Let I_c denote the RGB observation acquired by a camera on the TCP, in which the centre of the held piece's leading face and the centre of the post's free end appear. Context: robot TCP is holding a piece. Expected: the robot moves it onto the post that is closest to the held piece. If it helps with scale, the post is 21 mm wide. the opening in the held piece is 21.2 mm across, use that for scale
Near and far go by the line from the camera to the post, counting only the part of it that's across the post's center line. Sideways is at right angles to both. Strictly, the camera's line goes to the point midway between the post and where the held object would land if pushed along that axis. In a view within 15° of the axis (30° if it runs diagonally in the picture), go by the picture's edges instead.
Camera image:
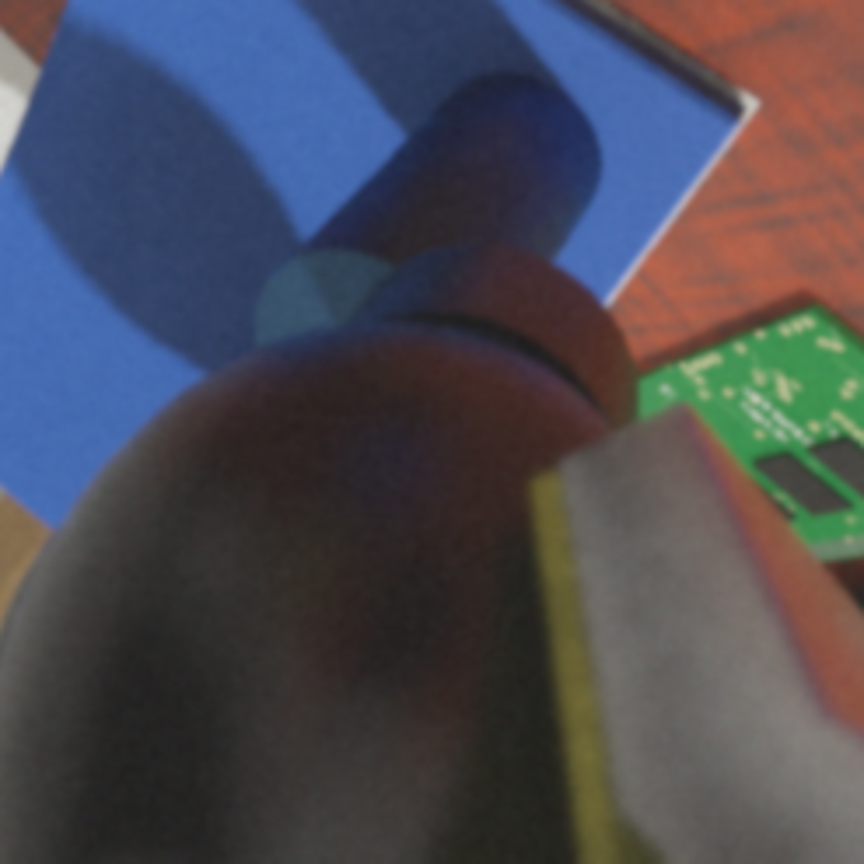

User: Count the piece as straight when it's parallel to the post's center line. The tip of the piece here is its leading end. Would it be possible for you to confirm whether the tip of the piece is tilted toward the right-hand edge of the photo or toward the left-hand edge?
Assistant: It is tilted toward the left-hand edge.

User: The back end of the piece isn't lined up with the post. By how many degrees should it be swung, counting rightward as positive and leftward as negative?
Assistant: -2°

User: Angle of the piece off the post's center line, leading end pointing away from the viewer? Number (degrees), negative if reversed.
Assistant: 16

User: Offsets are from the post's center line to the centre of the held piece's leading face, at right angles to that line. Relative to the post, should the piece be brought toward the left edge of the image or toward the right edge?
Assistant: It should be brought toward the left edge.

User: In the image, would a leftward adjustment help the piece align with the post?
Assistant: Yes

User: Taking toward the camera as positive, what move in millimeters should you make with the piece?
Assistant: -8.6 mm

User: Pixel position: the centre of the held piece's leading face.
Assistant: (486, 389)

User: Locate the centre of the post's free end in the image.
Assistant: (357, 355)

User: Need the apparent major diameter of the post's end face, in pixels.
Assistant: 235 px

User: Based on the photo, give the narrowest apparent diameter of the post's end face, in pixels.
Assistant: 179 px

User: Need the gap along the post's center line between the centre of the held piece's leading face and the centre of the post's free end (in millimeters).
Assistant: 3.6 mm

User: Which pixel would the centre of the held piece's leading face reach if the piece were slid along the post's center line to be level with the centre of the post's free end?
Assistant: (500, 366)

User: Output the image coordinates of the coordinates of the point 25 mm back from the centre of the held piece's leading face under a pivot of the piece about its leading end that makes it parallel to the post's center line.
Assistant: (365, 589)

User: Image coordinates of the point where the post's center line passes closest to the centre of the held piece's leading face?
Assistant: (340, 376)
